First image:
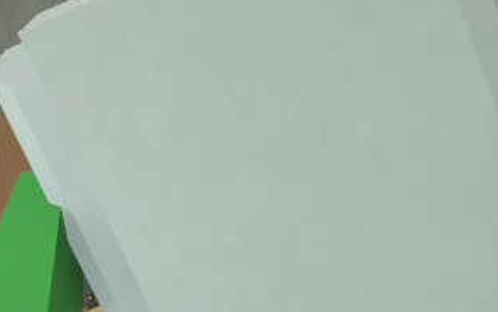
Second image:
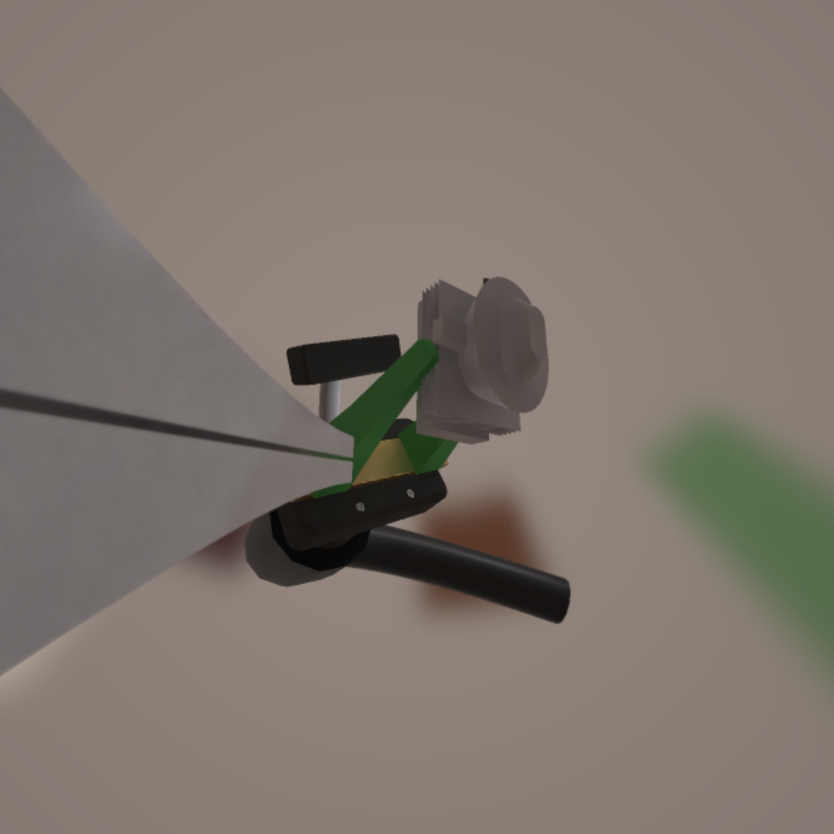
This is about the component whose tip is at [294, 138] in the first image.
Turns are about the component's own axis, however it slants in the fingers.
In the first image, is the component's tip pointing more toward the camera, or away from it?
Away
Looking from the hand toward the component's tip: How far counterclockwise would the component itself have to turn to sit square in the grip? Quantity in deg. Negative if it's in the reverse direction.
-16
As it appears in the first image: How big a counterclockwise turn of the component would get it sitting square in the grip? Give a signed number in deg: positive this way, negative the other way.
-16
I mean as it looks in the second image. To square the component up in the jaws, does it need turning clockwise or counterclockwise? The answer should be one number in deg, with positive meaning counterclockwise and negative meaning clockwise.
16
